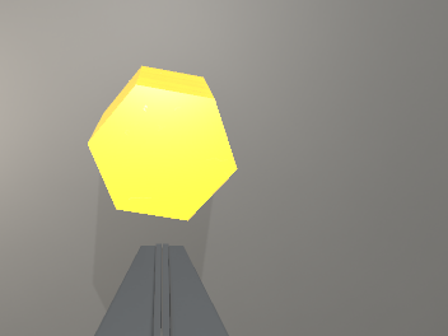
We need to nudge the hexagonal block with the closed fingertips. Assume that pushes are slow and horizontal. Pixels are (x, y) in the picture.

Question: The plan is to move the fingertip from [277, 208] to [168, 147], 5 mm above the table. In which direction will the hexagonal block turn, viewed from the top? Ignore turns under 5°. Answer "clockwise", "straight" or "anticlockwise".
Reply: clockwise
